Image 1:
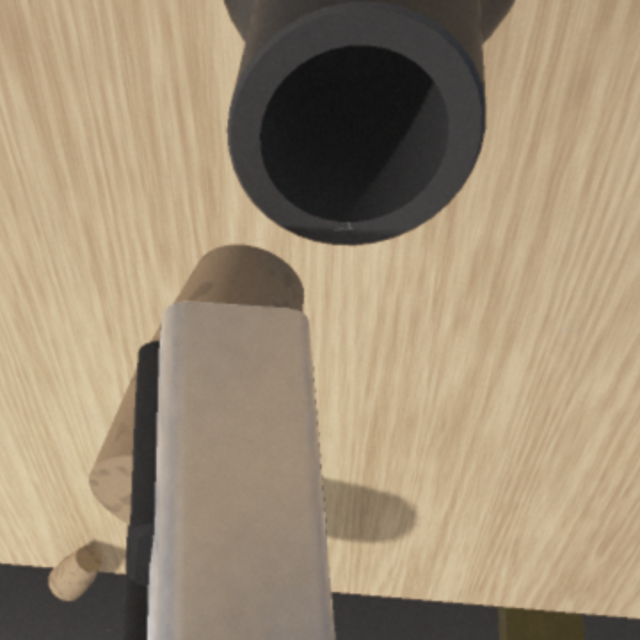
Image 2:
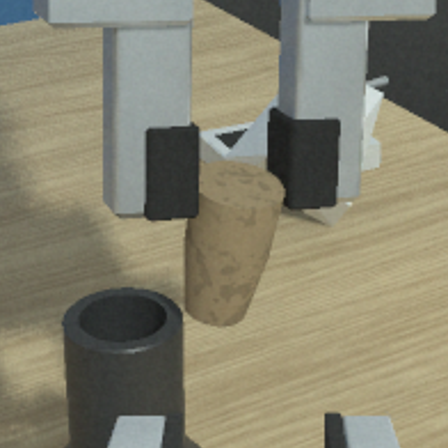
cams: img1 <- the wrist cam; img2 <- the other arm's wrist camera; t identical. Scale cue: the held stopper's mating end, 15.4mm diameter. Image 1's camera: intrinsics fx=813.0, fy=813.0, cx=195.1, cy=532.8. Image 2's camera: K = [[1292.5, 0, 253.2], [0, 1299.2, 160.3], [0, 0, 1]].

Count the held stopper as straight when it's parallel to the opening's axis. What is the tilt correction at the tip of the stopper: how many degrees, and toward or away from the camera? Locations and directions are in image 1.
7° away from the camera
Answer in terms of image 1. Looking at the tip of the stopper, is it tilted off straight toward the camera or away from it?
Toward
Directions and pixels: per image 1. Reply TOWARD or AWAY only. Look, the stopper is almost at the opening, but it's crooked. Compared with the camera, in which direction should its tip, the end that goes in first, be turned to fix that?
AWAY
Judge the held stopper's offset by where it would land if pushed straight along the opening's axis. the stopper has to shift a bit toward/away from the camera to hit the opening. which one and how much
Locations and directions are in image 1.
toward, 15 mm
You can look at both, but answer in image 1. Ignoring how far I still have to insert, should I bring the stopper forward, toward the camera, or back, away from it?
I should bring it forward.
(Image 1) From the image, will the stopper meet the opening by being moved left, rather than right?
No
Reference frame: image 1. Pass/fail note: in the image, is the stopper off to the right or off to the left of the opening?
Off to the left
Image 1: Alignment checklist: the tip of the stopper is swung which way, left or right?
right
